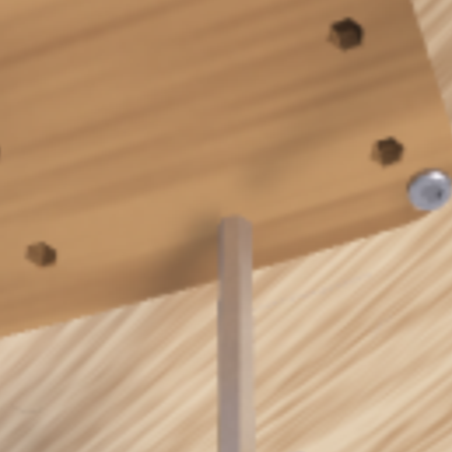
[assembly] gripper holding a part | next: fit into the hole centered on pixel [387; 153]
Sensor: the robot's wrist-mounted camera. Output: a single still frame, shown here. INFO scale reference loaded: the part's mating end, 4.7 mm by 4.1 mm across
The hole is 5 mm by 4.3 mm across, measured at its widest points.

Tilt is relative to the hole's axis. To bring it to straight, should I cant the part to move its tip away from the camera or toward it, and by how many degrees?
Tip away from the camera, 14°
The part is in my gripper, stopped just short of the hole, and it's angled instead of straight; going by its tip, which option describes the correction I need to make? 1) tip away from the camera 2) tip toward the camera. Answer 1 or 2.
1
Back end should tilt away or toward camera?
toward
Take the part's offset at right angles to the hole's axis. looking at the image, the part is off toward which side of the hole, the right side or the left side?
the left side
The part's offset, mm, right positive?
-22 mm
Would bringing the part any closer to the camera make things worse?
No
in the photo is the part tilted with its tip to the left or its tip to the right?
right
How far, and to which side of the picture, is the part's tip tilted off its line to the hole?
2° to the right
